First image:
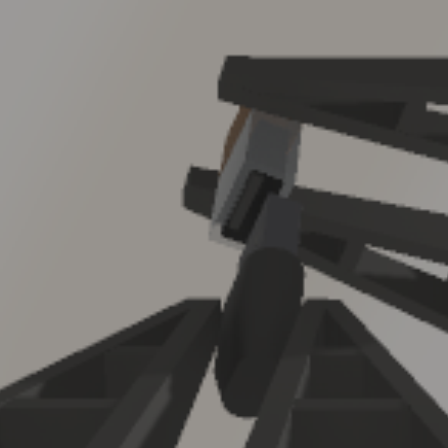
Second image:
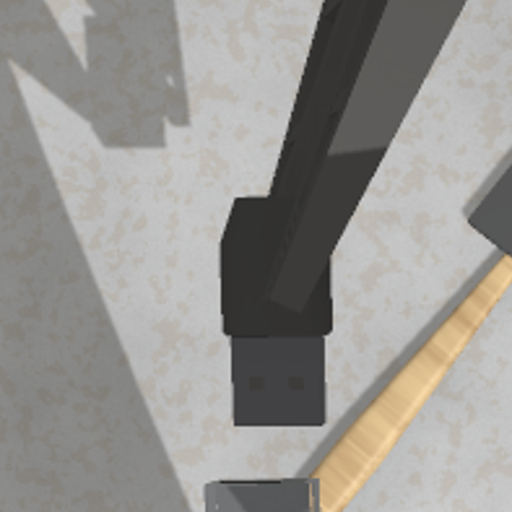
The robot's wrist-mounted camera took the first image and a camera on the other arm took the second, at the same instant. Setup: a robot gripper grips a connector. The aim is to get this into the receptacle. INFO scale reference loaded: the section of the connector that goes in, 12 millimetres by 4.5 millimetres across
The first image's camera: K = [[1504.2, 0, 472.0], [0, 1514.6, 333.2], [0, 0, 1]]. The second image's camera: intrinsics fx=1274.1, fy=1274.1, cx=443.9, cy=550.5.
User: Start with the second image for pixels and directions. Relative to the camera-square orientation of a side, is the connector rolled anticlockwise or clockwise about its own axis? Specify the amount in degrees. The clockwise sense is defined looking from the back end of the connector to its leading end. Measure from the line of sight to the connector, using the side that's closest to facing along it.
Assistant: clockwise, 9°
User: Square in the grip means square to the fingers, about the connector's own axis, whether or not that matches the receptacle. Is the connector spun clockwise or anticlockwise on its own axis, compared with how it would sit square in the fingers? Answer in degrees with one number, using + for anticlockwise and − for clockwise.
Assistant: -24
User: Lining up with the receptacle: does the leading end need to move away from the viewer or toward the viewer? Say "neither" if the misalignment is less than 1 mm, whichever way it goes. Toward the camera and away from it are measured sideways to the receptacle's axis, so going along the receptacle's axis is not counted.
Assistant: away
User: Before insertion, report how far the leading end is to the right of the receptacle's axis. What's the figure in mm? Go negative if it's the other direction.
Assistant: +2.8
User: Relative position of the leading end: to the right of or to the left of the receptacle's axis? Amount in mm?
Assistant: right, 2.8 mm
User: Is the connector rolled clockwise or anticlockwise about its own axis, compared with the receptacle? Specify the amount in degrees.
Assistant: anticlockwise, 2°
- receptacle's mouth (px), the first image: [251, 208]
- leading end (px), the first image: [270, 231]
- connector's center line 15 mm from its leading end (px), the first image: [261, 305]
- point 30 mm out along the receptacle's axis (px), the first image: [229, 359]
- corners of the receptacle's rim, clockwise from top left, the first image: [251, 168], [284, 181], [251, 247], [219, 235]
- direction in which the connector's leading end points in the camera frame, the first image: [-0.03, -0.65, 0.76]
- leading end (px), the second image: [280, 425]
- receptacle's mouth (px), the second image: [262, 481]
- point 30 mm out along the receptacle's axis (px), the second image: [252, 258]
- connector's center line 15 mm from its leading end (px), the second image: [277, 312]
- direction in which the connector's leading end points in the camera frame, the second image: [0.01, 0.99, 0.15]
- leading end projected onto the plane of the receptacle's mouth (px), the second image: [282, 482]
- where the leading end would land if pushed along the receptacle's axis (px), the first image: [274, 196]
